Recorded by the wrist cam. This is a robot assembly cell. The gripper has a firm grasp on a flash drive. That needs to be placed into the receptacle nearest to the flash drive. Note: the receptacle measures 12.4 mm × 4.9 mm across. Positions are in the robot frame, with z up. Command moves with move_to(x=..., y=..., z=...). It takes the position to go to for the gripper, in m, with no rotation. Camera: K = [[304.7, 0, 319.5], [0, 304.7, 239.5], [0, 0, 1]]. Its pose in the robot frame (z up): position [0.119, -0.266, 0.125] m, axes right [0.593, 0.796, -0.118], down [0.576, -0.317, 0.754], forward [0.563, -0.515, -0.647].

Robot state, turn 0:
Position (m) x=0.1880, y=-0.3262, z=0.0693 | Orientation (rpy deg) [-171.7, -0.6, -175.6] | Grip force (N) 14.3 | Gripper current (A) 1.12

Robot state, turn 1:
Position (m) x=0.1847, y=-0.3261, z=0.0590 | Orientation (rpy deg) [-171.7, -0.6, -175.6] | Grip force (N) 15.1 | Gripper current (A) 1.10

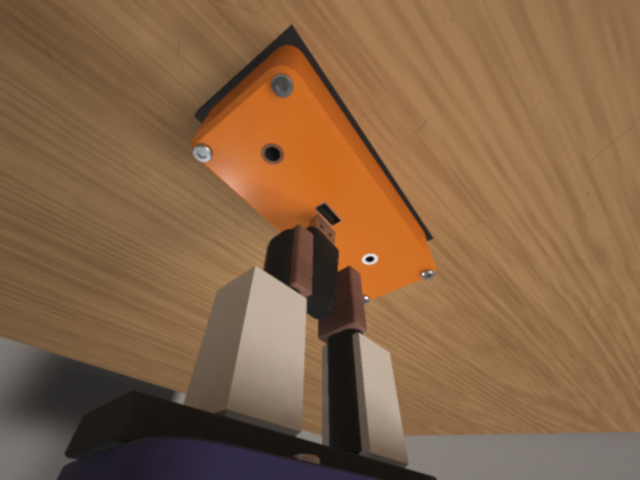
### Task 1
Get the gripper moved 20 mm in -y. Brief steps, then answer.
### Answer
Now at x=0.1847, y=-0.3261, z=0.0590
Move by x=0.0000, y=-0.0200, z=0.0000
x: 0.1847 + 0.0000 = 0.1847
y: -0.3261 - 0.0200 = -0.3461
z: 0.0590 + 0.0000 = 0.0590
Answer: move_to(x=0.1847, y=-0.3461, z=0.0590)

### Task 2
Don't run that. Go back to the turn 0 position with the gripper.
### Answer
move_to(x=0.1880, y=-0.3262, z=0.0693)
